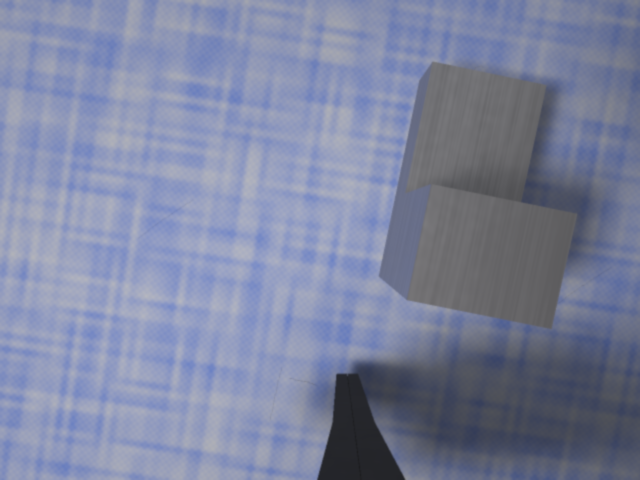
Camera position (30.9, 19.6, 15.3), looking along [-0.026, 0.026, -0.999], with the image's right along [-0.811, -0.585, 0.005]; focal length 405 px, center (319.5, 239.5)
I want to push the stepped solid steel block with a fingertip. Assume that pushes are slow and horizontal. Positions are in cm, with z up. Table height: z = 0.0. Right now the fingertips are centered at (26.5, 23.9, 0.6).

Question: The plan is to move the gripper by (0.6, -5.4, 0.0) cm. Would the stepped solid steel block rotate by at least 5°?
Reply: No.

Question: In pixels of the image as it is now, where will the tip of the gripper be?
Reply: (421, 261)

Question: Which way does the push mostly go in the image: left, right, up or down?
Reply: up

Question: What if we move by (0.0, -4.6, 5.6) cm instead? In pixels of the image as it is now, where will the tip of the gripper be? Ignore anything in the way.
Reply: (481, 327)

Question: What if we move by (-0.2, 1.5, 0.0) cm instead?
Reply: (327, 423)

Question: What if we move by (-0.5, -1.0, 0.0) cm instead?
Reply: (373, 374)
